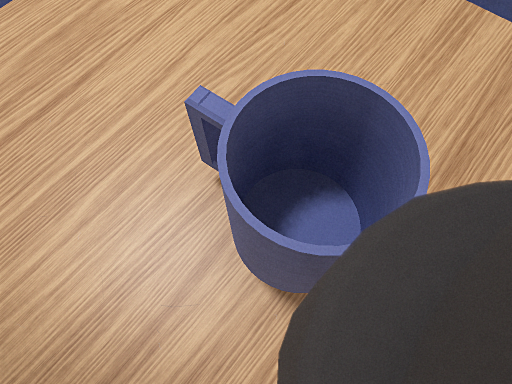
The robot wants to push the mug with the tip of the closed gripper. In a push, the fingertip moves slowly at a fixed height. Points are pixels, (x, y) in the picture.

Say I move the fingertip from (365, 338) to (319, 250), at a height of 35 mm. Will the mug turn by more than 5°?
No
